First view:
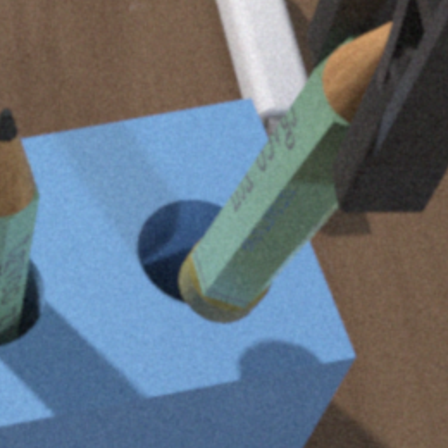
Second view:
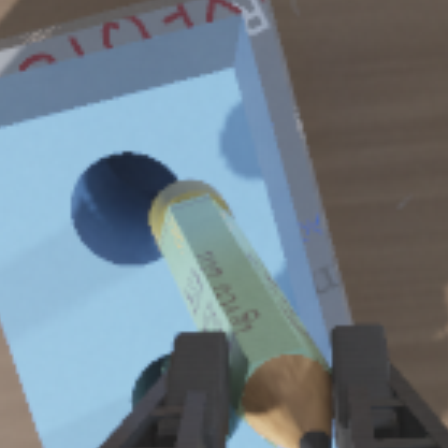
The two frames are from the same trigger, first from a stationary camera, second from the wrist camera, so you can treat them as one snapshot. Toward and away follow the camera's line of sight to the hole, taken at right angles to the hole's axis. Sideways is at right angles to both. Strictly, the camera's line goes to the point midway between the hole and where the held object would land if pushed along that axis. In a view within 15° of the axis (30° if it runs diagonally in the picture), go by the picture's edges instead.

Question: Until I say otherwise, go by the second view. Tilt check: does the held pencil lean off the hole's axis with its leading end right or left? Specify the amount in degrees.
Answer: 11° left
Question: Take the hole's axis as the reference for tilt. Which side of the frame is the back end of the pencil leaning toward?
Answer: Right
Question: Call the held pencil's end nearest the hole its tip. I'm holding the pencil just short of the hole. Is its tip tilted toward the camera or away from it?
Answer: Away from the camera.
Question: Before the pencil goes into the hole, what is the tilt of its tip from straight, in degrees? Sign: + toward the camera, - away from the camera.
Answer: -4°
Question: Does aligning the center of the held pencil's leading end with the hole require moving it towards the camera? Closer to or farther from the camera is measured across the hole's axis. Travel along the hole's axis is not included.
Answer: no
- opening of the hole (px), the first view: x=197, y=251
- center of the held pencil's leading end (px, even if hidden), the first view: x=218, y=285
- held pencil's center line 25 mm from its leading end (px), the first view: x=261, y=229
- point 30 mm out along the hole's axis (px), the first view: x=237, y=137
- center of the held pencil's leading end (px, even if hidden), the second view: x=188, y=215
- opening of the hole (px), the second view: x=129, y=210
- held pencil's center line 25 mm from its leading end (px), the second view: x=216, y=267
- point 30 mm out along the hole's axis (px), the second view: x=107, y=276
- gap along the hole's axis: 0.69 cm
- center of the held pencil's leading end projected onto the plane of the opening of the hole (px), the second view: x=190, y=202
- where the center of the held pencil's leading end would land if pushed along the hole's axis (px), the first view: x=209, y=308
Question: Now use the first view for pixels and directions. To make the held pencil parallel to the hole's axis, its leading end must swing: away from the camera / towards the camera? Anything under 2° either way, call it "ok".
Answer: towards
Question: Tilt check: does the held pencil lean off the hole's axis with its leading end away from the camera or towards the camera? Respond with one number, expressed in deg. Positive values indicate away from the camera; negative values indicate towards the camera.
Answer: 10
